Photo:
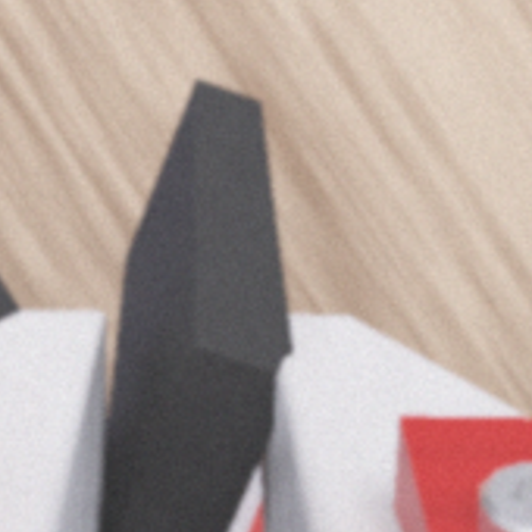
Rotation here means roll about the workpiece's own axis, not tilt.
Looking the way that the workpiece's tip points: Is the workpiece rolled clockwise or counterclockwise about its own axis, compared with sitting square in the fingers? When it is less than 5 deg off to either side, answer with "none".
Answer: Clockwise
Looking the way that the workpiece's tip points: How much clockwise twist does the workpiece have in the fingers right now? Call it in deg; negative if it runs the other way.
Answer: 20
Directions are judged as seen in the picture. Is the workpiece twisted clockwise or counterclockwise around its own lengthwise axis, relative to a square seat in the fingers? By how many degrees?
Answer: Clockwise, 20 deg
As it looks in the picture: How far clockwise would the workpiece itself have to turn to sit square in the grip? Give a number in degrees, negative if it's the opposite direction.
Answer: -20
